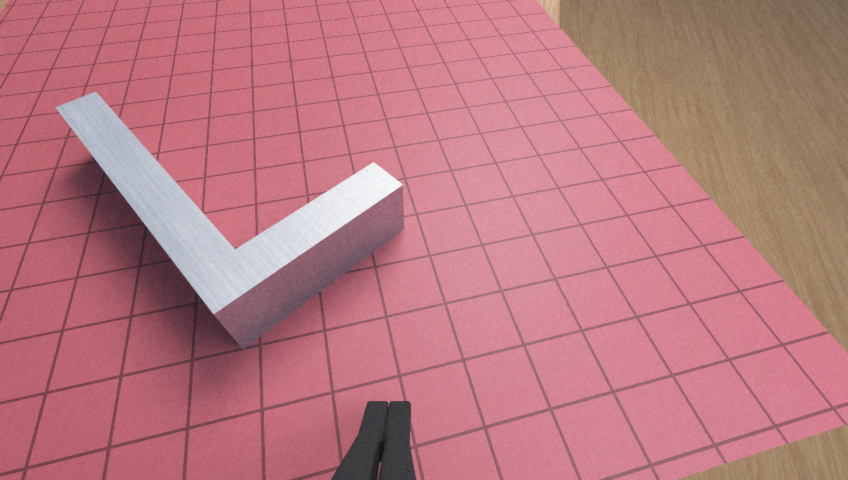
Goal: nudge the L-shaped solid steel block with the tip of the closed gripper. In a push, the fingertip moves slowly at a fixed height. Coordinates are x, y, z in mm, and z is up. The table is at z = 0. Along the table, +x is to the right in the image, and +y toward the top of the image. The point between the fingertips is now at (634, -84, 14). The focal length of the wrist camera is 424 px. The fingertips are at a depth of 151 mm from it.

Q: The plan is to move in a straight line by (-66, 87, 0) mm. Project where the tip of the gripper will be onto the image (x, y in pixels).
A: (259, 219)

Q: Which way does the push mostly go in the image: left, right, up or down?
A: up

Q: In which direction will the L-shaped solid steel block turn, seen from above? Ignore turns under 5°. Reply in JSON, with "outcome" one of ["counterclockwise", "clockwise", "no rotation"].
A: {"outcome": "counterclockwise"}

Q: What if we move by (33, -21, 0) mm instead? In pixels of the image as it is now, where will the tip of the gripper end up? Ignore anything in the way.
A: (487, 478)

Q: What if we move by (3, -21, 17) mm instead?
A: (394, 469)
